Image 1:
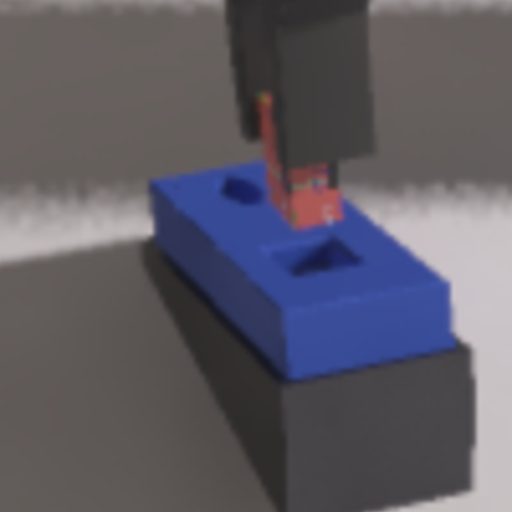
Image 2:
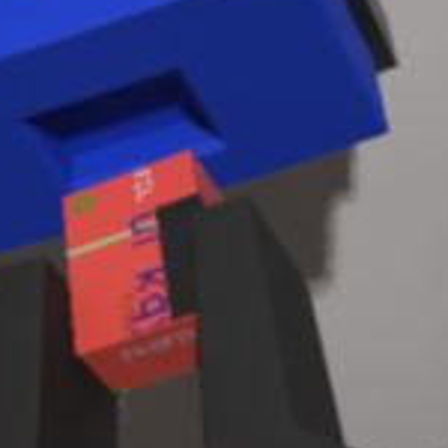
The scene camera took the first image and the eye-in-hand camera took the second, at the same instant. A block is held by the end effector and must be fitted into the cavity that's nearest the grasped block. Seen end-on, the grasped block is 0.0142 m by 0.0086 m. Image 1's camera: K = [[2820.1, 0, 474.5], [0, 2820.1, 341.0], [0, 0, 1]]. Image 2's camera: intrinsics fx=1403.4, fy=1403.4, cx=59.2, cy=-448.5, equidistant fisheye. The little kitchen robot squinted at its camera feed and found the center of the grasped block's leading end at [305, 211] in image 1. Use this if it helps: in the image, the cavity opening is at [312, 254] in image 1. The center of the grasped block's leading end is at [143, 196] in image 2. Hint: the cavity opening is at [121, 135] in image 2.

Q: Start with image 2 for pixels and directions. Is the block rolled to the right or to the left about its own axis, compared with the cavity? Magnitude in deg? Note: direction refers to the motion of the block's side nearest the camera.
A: 1 degree left

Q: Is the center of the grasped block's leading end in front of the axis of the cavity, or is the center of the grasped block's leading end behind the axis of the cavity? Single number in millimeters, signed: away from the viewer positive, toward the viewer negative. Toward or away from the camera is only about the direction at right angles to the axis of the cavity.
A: 0.2

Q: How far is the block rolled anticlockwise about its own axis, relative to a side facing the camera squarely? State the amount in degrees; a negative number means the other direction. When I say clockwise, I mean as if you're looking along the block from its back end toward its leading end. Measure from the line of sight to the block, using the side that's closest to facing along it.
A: 20

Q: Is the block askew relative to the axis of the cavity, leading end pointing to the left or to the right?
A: Left

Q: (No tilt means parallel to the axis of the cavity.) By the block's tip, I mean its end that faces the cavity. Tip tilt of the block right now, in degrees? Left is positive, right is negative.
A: +5°

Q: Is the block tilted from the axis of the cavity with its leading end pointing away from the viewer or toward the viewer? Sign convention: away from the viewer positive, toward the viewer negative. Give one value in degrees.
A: 0

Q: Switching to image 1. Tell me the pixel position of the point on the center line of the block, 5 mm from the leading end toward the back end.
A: [302, 185]

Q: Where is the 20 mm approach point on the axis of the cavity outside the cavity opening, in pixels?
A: [302, 147]

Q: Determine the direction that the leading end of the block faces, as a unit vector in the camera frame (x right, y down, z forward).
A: [0.07, 0.90, 0.42]

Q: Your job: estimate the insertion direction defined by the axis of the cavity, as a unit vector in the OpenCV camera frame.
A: [0.07, 0.93, 0.35]

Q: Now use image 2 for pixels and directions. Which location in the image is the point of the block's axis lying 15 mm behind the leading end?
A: [159, 309]

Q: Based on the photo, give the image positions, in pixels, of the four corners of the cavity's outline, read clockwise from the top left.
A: [24, 124], [174, 76], [217, 144], [72, 189]

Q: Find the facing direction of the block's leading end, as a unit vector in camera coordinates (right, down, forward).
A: [-0.06, -0.38, 0.92]

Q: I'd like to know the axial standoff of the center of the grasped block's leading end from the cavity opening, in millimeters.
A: 8.9

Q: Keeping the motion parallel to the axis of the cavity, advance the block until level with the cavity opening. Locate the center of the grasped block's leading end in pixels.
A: [142, 136]

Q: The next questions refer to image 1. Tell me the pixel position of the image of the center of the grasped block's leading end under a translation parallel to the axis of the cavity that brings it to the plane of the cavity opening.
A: [310, 259]

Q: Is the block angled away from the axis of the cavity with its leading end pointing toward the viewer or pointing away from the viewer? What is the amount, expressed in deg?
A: 5 degrees away
